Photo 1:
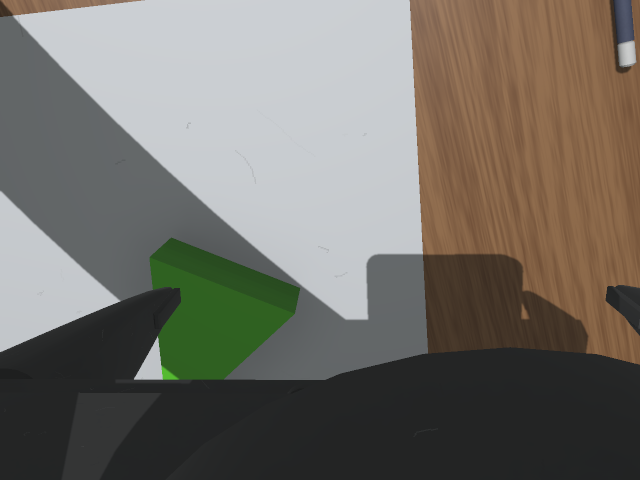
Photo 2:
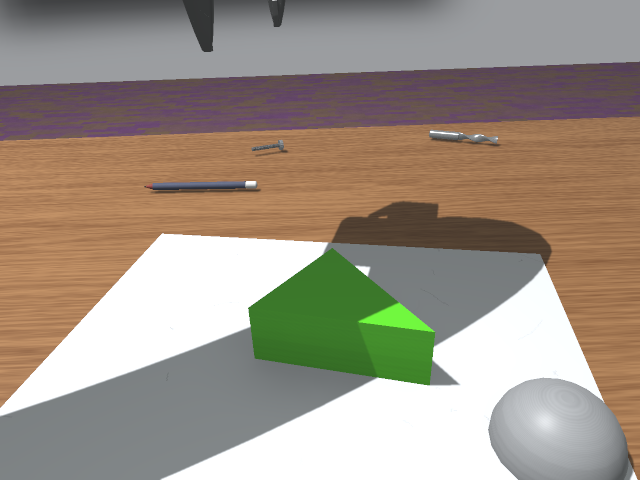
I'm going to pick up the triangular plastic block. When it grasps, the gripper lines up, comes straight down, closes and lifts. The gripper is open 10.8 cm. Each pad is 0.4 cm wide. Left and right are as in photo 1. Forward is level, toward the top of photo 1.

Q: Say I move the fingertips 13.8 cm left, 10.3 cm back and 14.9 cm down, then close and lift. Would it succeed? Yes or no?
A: No
